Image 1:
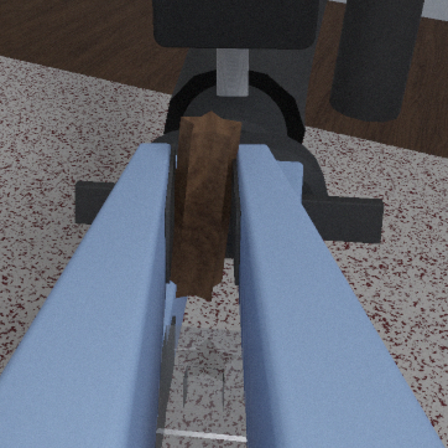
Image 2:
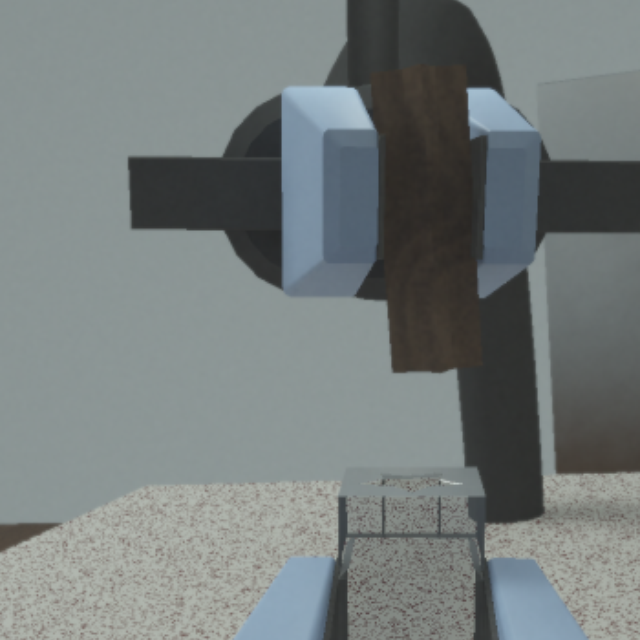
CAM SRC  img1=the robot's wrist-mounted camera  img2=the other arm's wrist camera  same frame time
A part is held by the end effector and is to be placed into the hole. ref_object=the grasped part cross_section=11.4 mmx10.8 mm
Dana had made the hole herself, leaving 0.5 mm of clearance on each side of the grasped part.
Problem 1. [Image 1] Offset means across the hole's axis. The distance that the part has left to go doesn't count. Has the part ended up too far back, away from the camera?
Yes
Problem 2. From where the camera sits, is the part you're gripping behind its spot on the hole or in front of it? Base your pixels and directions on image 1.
Behind
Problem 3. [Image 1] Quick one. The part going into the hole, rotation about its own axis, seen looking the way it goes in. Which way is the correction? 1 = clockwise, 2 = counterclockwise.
1
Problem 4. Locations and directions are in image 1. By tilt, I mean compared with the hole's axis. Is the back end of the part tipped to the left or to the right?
right
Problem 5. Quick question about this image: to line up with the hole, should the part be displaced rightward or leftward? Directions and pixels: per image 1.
It should be displaced rightward.
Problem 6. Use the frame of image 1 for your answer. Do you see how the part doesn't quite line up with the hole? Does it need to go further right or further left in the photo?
It needs to go further right.
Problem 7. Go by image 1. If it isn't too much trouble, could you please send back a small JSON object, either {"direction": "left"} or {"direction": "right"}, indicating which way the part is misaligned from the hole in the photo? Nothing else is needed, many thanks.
{"direction": "left"}
